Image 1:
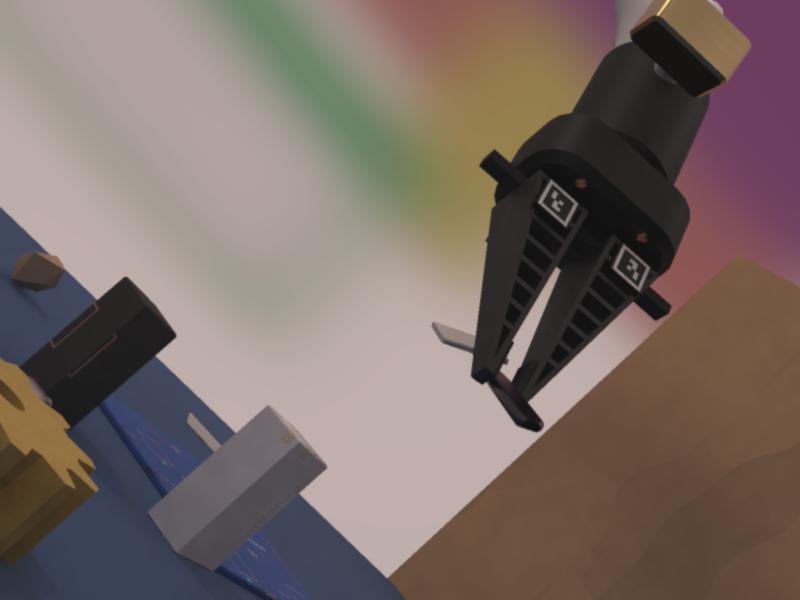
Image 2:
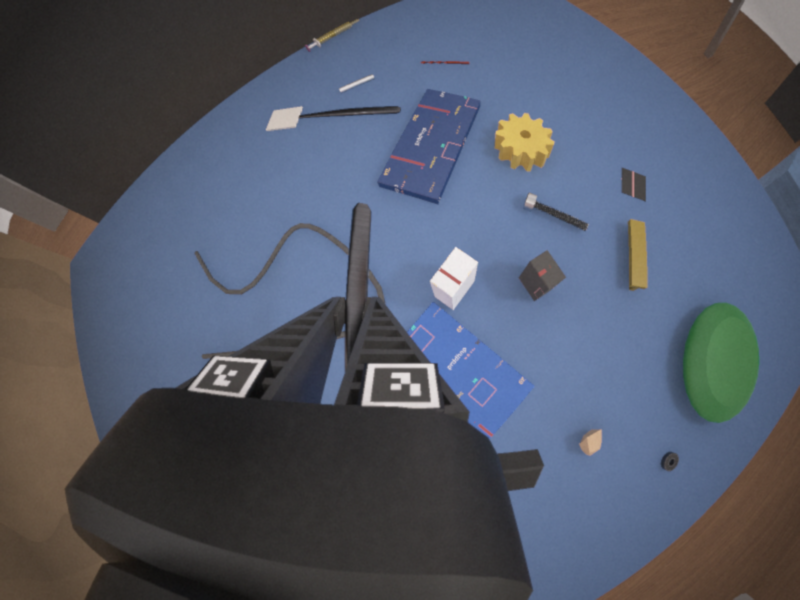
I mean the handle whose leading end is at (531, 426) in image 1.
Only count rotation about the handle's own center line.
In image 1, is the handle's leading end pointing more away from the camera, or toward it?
Toward
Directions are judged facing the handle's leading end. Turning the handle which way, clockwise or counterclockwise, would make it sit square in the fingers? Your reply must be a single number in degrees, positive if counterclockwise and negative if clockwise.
-21
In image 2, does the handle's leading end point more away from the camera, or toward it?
Away
